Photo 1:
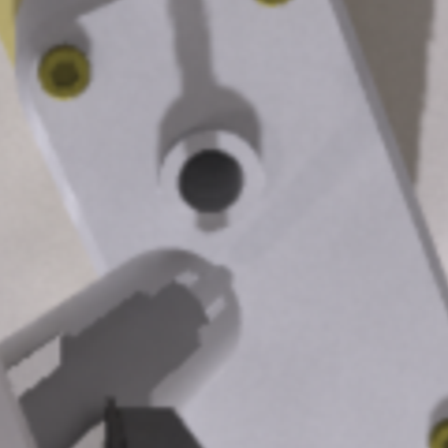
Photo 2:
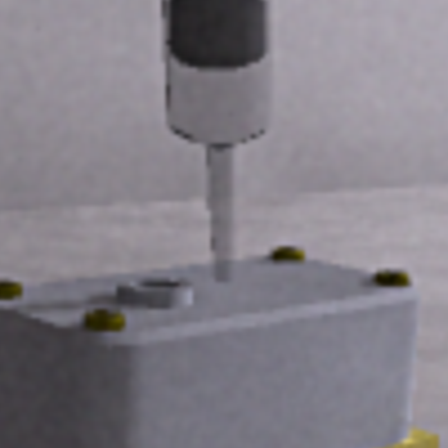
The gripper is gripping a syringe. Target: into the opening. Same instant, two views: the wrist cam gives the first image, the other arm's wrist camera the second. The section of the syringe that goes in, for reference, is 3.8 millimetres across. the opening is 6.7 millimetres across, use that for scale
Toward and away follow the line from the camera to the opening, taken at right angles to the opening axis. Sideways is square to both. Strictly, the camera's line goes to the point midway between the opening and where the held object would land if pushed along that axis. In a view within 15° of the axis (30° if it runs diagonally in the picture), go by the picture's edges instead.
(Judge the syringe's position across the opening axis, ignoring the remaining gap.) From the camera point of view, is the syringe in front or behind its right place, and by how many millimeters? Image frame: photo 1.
Behind, 9.9 mm
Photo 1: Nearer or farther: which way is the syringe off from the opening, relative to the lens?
Farther
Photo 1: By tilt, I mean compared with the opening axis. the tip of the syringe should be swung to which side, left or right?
left
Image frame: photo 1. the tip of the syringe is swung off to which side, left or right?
right
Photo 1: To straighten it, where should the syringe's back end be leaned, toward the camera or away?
It should be leaned away from the camera.
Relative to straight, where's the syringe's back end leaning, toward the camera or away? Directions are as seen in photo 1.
It's leaning toward the camera.
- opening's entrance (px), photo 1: (210, 181)
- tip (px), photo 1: (219, 279)
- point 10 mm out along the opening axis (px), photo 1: (221, 211)
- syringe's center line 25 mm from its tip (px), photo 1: (163, 325)
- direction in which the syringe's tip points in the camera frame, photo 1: [0.32, -0.26, 0.91]
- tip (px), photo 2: (223, 276)
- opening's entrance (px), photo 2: (155, 284)
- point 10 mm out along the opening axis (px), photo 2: (156, 209)
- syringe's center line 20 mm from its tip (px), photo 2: (220, 141)
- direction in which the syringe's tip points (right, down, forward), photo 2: [-0.01, 0.77, 0.63]
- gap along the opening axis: 0.7 mm
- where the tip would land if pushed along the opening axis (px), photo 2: (223, 281)
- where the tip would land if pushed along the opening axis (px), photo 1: (218, 277)
